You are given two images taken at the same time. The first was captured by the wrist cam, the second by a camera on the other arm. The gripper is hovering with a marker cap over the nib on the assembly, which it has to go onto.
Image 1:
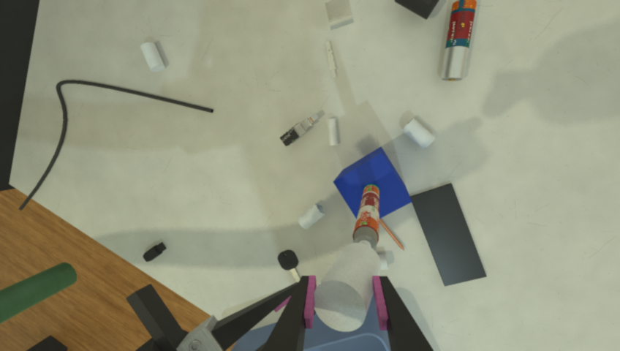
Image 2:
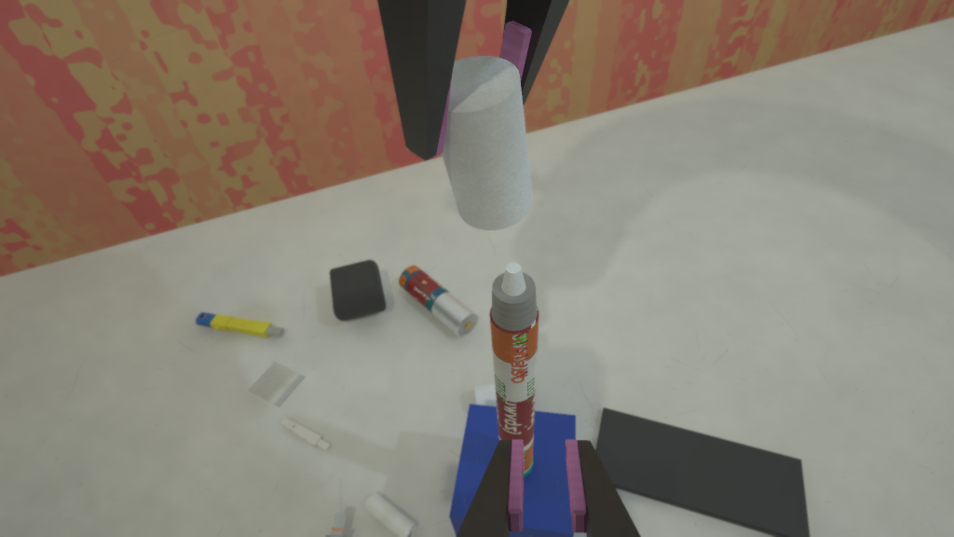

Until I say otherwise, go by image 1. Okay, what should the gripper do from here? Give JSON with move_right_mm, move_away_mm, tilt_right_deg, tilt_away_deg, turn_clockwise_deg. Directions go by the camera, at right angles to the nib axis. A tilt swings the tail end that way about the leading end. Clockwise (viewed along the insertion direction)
{"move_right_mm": 1.1, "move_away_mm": 4.6, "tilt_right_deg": 9, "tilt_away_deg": -1, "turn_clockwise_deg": 0}
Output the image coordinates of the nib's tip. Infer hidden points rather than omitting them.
(363, 252)
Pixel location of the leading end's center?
(359, 262)
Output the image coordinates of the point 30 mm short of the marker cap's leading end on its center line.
(339, 304)
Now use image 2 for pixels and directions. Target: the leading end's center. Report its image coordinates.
(495, 202)
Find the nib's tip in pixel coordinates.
(513, 267)
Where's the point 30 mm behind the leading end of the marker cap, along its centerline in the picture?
(472, 87)
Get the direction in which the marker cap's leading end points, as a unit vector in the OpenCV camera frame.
[0.15, 0.59, 0.79]
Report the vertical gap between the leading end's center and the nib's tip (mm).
19.6 mm
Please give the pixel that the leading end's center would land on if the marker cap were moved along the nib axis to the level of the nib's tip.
(498, 261)
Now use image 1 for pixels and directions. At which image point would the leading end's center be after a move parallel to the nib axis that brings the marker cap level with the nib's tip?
(362, 243)
